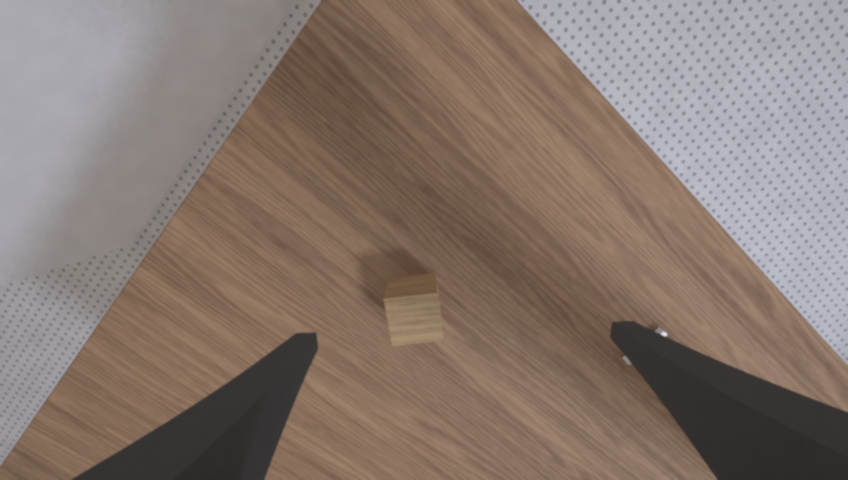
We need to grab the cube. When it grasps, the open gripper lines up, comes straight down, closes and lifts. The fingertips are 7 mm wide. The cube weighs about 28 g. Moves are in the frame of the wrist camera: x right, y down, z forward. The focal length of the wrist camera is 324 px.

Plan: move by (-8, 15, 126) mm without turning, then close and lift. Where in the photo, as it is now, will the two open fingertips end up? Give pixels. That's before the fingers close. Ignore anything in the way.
(362, 307) and (498, 302)

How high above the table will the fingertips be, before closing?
20 mm

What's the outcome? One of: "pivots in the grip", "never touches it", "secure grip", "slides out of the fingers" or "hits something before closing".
secure grip
